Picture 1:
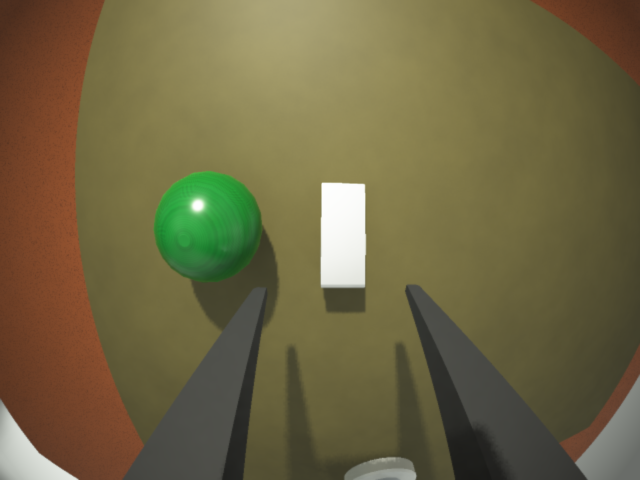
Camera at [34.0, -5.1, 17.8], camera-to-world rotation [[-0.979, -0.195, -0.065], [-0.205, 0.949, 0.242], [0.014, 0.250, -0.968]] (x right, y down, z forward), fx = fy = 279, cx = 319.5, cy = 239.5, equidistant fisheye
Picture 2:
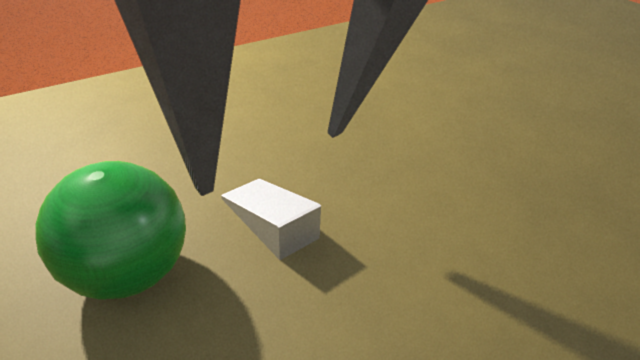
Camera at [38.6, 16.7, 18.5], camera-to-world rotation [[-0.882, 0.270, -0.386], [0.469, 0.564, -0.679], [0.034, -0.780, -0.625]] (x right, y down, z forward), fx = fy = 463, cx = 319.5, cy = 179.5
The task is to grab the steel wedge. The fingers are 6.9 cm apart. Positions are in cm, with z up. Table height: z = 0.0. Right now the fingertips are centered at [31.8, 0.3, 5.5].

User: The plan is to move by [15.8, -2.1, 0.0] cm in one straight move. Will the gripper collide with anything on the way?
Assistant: Yes.
